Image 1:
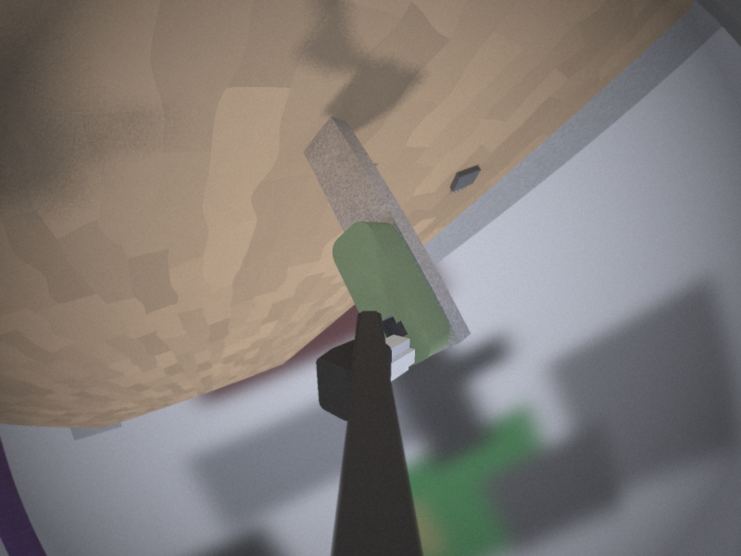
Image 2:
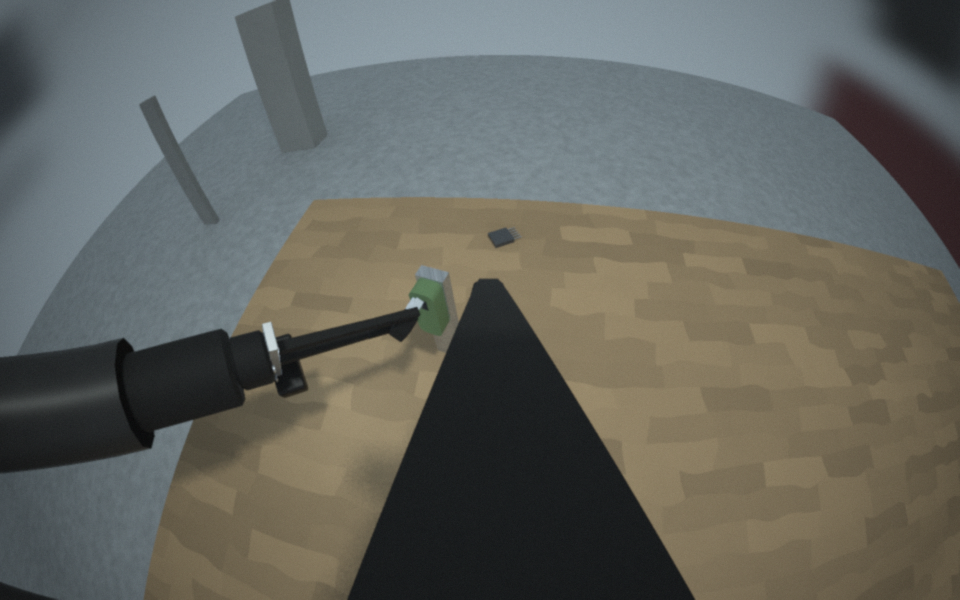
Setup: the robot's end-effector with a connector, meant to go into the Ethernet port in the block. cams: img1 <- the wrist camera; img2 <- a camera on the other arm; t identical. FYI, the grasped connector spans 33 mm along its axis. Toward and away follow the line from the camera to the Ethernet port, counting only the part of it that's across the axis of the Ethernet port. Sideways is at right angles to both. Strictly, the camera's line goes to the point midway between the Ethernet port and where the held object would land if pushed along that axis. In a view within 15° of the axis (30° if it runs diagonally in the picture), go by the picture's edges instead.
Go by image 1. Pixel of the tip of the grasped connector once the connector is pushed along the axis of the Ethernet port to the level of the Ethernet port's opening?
(406,349)
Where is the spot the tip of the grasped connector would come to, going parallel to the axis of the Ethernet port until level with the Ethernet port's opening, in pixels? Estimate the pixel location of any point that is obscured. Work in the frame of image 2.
(419,299)
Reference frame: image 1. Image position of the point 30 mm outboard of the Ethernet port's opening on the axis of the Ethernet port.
(333,360)
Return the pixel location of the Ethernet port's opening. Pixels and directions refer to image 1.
(393,333)
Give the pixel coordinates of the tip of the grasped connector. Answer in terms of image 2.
(417,302)
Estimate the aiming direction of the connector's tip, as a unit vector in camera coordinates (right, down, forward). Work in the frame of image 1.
[0.63, -0.13, 0.76]
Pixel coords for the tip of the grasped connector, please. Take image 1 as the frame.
(401,352)
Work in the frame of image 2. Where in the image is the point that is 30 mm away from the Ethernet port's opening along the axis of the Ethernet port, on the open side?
(406,334)
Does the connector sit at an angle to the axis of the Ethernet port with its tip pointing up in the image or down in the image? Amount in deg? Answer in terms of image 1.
0 deg
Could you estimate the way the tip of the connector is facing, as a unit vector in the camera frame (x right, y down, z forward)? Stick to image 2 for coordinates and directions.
[0.37, -0.74, 0.56]
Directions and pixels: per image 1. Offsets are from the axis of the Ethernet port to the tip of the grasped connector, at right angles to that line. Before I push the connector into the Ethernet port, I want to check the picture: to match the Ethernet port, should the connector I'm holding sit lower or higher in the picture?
higher
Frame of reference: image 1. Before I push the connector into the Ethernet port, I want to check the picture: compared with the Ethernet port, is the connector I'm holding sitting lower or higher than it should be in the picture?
lower
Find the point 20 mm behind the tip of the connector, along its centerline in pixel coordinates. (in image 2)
(405,321)
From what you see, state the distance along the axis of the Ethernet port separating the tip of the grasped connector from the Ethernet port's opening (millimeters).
3.2
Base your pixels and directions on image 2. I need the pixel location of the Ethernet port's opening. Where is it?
(423,305)
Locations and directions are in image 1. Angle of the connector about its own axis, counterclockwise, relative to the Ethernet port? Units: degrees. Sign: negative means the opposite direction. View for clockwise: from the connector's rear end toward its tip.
-35
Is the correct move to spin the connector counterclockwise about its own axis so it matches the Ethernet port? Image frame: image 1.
yes
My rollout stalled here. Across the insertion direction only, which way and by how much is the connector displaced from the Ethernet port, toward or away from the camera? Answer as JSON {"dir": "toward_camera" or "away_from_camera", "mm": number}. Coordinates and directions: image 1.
{"dir": "toward_camera", "mm": 2.0}
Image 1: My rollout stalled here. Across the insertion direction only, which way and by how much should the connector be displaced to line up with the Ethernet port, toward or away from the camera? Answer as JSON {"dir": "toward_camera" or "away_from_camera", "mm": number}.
{"dir": "away_from_camera", "mm": 2.0}
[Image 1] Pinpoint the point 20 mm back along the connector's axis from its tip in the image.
(364,373)
